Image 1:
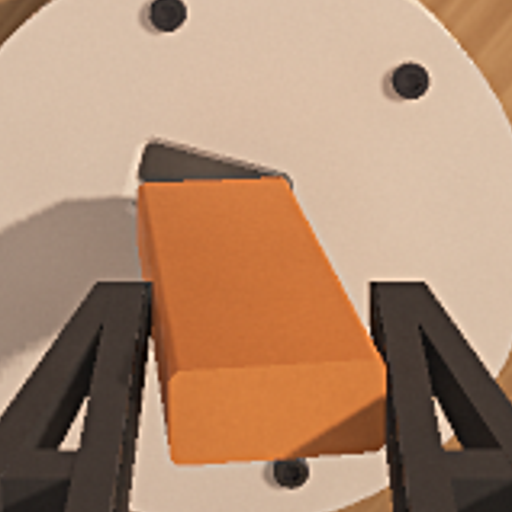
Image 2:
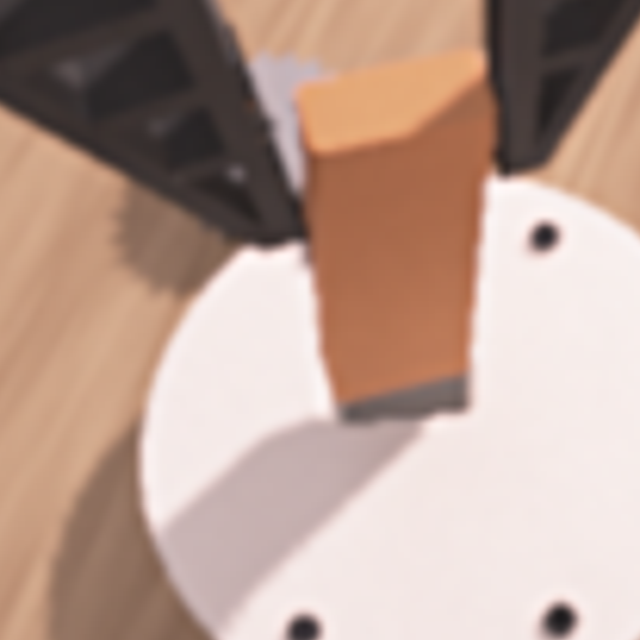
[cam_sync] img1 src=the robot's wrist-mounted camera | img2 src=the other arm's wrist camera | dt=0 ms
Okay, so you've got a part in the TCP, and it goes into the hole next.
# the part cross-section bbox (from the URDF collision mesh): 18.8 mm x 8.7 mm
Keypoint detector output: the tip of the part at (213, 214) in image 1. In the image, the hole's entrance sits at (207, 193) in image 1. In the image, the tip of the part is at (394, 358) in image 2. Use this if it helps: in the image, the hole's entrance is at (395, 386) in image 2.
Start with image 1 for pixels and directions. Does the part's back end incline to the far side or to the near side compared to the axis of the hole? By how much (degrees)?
0 deg
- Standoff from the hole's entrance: 8 mm
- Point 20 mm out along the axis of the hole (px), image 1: (200, 244)
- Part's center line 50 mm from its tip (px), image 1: (274, 398)
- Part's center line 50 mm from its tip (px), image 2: (395, 116)
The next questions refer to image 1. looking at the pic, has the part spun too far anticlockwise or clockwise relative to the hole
anticlockwise
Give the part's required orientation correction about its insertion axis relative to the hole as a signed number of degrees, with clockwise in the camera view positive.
16°
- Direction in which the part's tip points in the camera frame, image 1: [-0.14, -0.16, 0.98]
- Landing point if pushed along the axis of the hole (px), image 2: (403, 386)
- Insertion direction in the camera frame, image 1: [0.00, -0.13, 0.99]
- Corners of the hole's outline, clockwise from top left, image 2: (326, 360), (466, 352), (466, 413), (324, 421)
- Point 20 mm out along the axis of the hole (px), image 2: (371, 312)
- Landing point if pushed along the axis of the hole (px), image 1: (215, 195)
